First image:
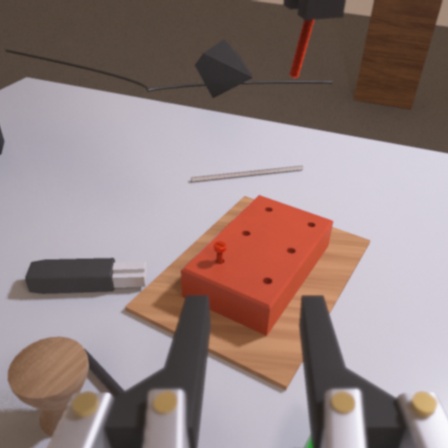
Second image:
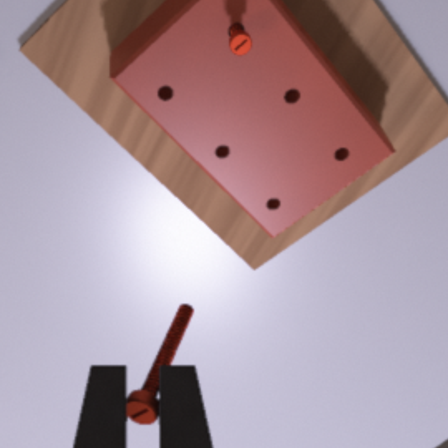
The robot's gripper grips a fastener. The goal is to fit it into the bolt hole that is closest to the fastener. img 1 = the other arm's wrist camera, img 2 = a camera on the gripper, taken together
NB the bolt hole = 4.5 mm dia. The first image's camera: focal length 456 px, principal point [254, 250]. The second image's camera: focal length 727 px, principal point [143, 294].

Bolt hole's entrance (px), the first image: [267, 280]
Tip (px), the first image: [293, 75]
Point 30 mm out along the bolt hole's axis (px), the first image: [273, 226]
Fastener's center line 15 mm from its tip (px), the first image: [305, 32]
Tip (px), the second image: [186, 309]
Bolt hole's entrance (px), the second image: [165, 93]
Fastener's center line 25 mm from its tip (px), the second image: [142, 406]
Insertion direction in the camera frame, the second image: [-0.02, -0.64, 0.77]
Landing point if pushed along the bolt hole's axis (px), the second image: [165, 97]
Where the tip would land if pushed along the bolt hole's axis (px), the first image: [270, 280]

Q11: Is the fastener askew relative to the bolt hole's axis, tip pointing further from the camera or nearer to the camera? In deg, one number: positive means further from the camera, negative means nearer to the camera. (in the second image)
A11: +3

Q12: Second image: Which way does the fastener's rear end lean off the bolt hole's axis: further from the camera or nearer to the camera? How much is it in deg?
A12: Nearer, 3°

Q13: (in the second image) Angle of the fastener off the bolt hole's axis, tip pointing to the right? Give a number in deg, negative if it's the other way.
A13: +20

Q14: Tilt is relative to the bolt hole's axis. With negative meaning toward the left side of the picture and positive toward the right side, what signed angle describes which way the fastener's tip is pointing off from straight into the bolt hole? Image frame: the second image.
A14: +20°

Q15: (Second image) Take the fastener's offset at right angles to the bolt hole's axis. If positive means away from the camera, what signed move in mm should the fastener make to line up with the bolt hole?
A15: -1.3 mm

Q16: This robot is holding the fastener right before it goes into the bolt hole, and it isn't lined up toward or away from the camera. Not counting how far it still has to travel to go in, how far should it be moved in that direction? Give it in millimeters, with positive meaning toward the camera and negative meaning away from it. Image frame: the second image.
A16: +1.3 mm

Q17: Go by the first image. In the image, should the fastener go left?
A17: Yes

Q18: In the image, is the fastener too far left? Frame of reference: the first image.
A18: No
